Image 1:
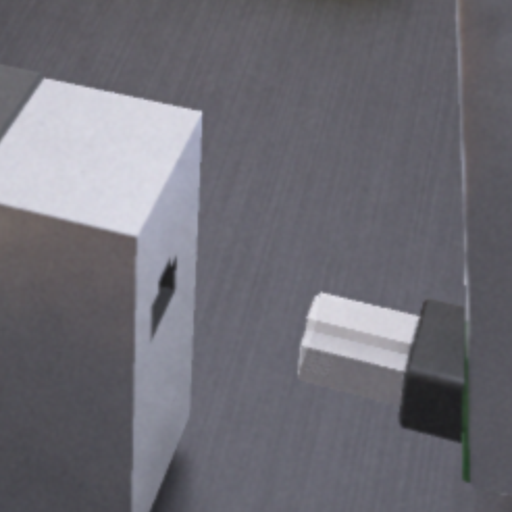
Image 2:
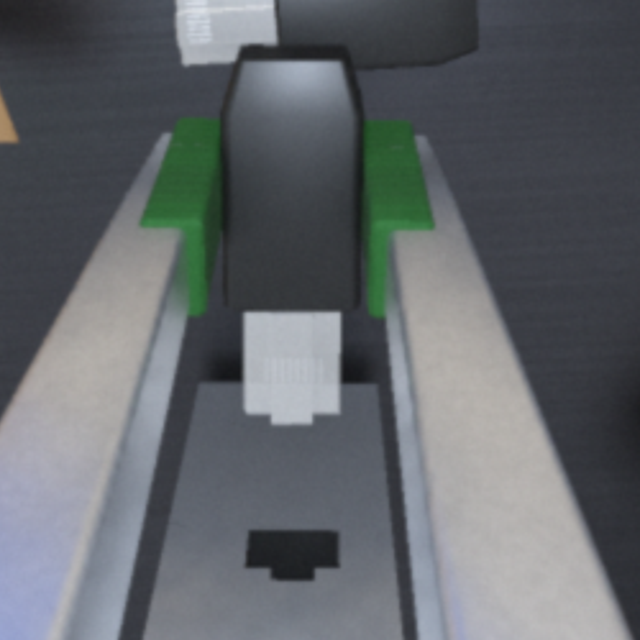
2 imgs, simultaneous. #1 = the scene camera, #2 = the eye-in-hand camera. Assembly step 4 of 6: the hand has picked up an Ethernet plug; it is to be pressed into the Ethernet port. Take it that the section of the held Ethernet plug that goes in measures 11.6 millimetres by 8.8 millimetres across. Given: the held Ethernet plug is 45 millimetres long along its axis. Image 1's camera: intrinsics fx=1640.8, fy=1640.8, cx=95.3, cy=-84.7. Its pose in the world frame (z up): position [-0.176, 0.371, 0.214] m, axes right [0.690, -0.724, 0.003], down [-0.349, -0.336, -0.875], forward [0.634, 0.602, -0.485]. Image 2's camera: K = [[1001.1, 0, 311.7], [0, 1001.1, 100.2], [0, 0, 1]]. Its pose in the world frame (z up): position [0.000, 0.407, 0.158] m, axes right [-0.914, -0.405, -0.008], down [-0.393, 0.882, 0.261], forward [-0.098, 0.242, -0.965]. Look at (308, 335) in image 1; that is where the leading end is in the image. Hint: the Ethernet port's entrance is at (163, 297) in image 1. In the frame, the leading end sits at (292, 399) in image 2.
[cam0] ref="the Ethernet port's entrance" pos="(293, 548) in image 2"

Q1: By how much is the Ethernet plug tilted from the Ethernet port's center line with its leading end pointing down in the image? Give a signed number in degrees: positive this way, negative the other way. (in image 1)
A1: 0
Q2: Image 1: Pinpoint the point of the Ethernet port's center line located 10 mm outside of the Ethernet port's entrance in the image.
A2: (228, 314)
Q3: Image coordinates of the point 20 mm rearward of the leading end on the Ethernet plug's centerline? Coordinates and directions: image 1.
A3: (446, 369)
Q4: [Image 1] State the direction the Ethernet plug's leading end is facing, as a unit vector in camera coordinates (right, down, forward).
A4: [-0.94, -0.17, 0.30]
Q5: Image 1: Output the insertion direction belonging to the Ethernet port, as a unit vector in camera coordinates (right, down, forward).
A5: [-0.94, -0.17, 0.30]
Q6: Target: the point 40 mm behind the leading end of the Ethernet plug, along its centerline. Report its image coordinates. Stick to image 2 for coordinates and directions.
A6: (293, 95)
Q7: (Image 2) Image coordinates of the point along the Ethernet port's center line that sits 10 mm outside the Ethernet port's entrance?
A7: (293, 483)
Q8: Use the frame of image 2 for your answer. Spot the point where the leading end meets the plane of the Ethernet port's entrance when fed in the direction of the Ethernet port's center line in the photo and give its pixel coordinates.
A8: (292, 547)
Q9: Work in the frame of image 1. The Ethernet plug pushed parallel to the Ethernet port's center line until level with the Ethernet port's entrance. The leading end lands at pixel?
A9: (163, 298)
